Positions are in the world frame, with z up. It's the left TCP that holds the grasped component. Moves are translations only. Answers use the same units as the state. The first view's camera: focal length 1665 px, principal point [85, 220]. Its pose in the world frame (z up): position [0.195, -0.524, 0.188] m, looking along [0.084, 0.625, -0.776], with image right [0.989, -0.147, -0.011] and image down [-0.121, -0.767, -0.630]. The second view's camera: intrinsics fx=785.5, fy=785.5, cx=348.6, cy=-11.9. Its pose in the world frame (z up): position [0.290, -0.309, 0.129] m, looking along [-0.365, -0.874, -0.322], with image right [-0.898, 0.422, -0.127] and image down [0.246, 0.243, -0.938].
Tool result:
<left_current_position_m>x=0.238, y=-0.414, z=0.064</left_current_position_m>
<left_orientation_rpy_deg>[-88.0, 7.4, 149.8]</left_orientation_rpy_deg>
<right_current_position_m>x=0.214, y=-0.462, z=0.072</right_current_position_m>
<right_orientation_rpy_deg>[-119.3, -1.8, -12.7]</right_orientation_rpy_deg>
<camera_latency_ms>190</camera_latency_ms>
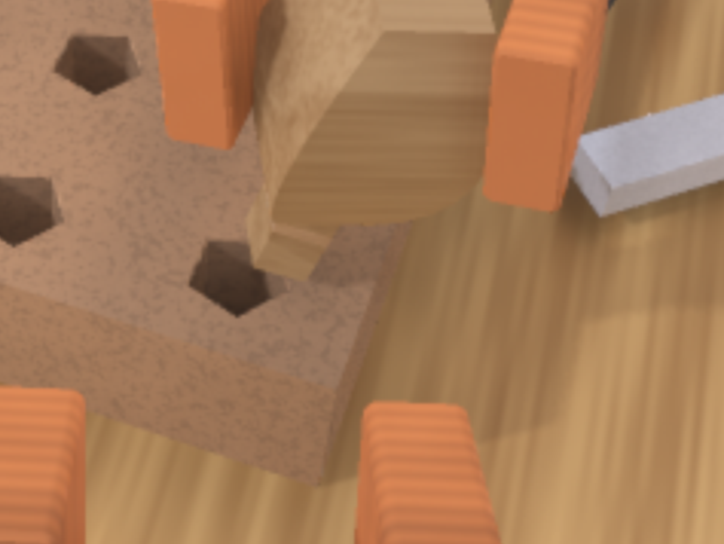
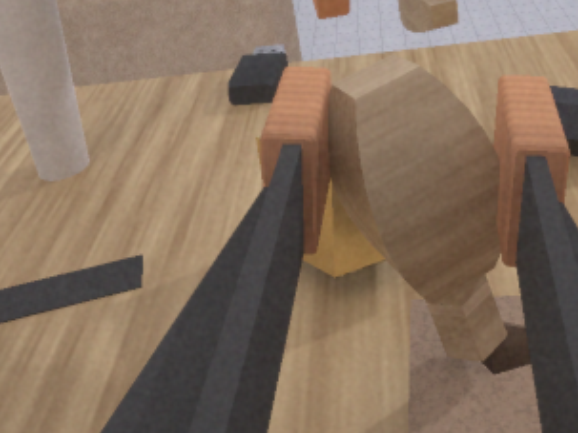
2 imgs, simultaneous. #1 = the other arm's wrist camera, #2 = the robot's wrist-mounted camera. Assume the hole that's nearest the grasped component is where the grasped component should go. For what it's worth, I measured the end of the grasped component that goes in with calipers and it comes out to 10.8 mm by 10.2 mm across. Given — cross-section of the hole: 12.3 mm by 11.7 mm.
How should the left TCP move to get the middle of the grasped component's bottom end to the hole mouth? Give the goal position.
x=0.233, y=-0.414, z=0.060
